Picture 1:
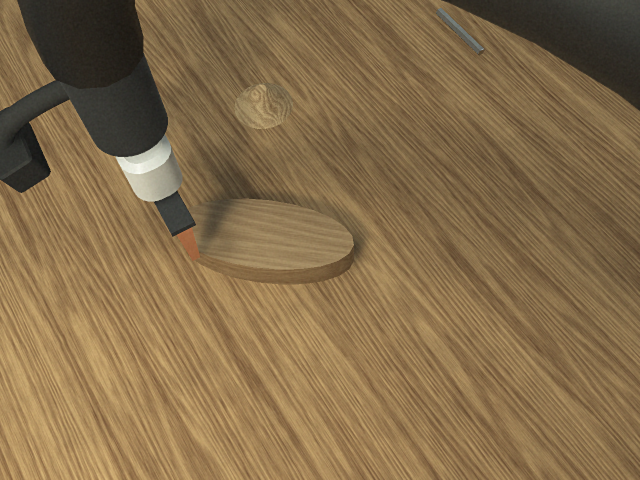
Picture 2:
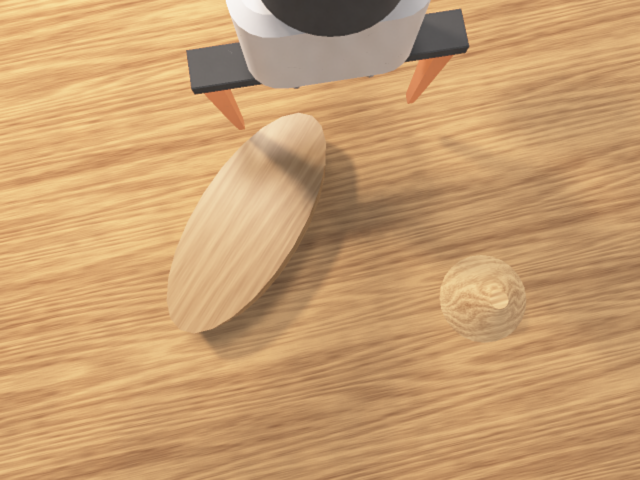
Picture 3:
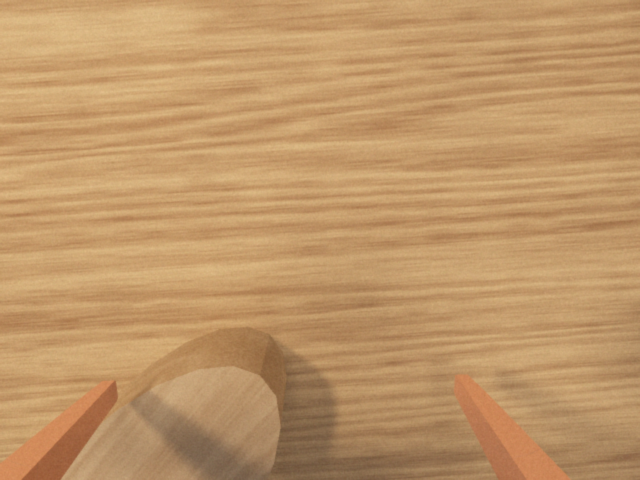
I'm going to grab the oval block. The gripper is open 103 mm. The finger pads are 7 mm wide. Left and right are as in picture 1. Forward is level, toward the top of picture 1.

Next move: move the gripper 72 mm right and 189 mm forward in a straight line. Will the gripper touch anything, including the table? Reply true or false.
false
